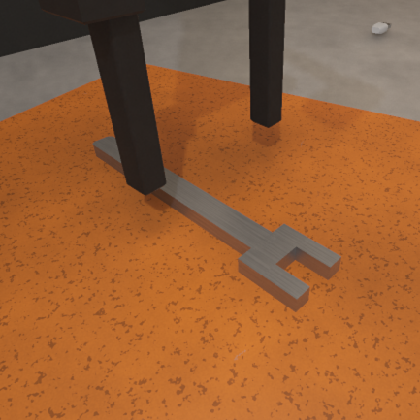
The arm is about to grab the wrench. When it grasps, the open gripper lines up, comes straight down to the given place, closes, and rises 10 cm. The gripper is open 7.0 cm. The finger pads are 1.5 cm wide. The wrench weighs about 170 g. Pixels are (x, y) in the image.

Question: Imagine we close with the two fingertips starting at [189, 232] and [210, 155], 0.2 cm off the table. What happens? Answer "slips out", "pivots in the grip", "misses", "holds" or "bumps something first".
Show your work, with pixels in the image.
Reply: Way in: clear.
The fingers overlap it by 0.6 cm from their tips.
Width at the pads: 2.5 cm
Once gripped, the pads press on it head-on.
Weight: about 170 g
Center of mass: [198, 206], 0.2 cm horizontally from the middle of where it's gripped
The pads can hold that.
Answer: holds
